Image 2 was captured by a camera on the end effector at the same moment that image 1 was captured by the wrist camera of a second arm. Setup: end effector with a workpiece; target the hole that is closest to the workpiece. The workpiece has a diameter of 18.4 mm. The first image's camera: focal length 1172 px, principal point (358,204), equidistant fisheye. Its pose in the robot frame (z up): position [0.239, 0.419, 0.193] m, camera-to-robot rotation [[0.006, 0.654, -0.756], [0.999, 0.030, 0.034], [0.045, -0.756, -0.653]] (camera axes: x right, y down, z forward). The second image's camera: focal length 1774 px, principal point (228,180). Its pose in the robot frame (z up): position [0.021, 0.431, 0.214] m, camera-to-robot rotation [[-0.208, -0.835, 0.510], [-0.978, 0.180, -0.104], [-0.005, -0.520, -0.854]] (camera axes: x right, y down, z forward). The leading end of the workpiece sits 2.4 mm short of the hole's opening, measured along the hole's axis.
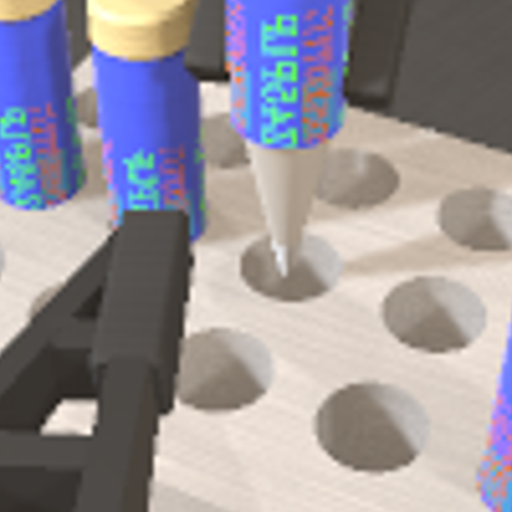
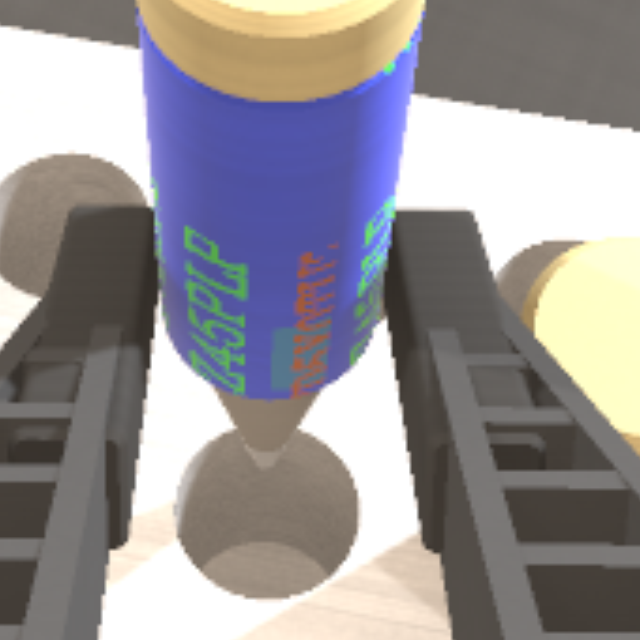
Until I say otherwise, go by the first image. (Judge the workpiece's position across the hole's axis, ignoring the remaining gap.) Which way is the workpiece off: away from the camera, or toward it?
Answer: toward
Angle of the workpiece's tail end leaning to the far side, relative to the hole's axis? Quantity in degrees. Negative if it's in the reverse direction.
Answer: 0
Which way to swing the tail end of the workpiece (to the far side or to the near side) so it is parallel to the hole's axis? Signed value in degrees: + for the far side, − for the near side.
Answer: 0
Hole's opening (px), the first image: (291,265)
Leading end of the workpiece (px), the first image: (286,271)
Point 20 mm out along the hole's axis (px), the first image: (292,181)
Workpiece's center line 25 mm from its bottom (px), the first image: (287,163)
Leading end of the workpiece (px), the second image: (264,460)
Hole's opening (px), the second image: (266,509)
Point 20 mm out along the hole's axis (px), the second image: (269,430)
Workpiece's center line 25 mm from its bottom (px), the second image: (268,352)
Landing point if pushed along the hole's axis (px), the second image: (264,469)
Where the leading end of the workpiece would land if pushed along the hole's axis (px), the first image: (286,281)
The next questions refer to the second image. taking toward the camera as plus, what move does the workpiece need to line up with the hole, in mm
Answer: +4 mm
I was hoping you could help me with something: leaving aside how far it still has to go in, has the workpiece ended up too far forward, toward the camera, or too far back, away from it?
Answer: back
